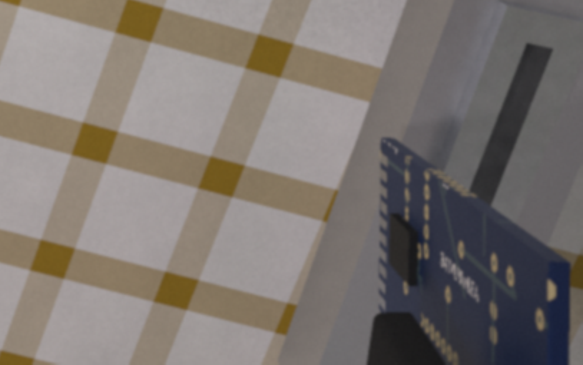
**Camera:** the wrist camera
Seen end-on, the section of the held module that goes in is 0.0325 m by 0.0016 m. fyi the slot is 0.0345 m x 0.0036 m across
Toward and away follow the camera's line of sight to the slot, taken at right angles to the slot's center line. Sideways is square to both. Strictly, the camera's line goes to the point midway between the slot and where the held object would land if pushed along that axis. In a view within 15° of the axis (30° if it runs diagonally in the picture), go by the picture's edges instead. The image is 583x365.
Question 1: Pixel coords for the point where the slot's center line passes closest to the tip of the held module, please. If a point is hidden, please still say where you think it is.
[517, 188]

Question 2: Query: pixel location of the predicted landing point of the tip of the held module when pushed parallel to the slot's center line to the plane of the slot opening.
[366, 239]

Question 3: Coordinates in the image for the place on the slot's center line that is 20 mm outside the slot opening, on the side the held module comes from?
[581, 246]

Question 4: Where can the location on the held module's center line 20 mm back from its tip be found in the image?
[426, 313]

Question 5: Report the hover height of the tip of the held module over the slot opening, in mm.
6.2

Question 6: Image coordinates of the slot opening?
[492, 166]

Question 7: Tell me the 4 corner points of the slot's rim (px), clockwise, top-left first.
[526, 42], [553, 48], [460, 283], [434, 278]

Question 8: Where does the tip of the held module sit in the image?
[385, 264]

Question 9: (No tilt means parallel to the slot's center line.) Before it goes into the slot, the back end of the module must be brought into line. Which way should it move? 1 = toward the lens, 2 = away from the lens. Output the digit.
2

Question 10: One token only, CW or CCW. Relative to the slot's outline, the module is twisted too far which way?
CCW

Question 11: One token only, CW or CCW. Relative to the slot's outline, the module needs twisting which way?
CW

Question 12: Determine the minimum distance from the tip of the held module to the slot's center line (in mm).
18.7
